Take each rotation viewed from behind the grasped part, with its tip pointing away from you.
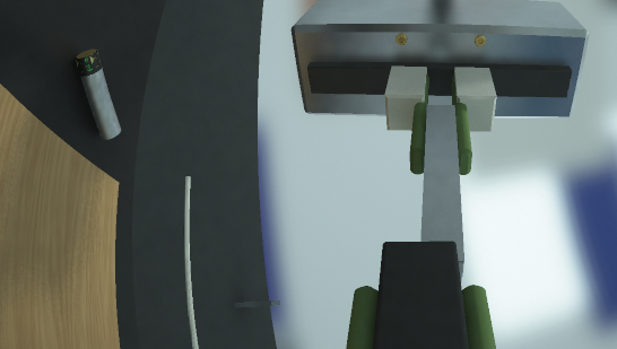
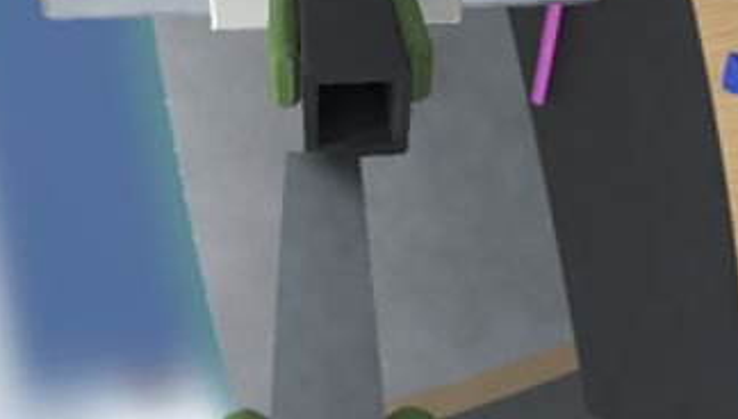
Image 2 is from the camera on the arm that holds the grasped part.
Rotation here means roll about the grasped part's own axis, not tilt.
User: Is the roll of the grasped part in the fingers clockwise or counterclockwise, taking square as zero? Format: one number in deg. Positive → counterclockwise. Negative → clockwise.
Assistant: 0.0
